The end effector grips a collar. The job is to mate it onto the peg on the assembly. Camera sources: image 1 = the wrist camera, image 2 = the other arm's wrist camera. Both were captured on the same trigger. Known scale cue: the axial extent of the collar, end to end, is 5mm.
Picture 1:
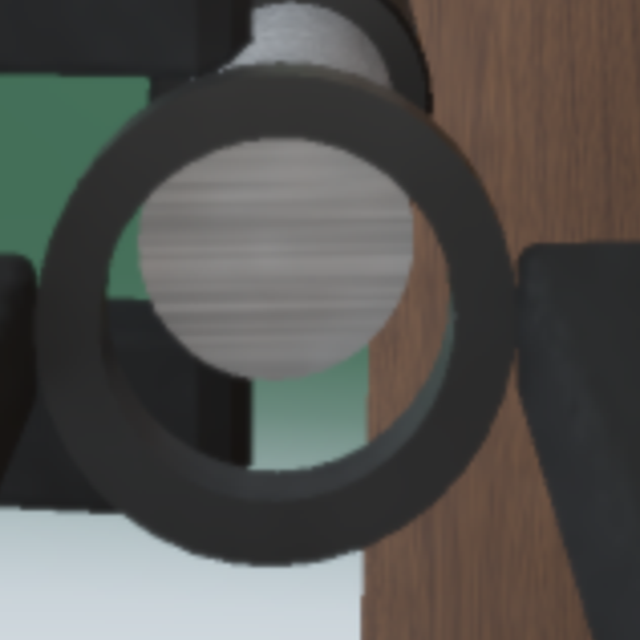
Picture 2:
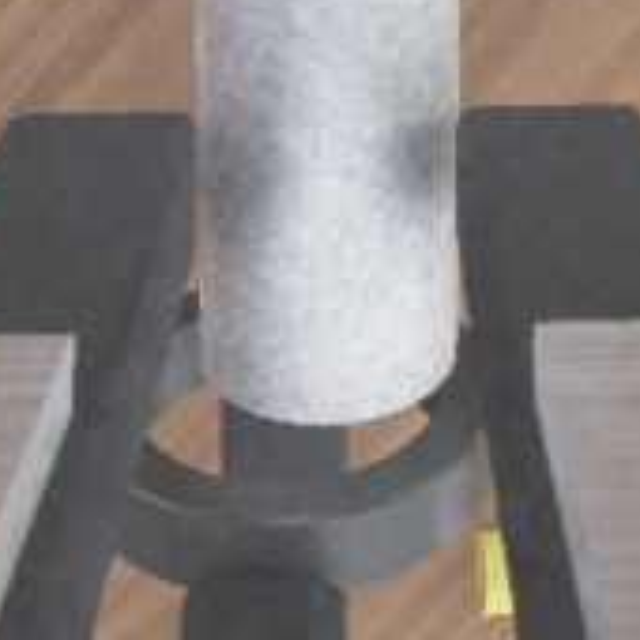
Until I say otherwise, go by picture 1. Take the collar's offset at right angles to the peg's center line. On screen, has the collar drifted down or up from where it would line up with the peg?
Down

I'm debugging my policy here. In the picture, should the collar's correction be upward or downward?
Upward

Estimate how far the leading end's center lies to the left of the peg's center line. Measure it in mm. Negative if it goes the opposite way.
-0.2
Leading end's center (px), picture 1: (279, 295)
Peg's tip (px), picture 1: (276, 239)
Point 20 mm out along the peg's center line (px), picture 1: (267, 327)
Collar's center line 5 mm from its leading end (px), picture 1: (277, 317)
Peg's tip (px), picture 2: (328, 347)
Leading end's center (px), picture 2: (288, 383)
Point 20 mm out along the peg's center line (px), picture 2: (329, 616)
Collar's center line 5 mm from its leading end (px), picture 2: (288, 451)
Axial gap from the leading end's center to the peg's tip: 2.7 mm
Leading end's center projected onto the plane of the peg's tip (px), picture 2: (288, 346)
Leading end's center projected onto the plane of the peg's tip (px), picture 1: (280, 284)

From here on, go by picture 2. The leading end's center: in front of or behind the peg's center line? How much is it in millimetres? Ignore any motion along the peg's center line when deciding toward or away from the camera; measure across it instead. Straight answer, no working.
0.3 mm behind
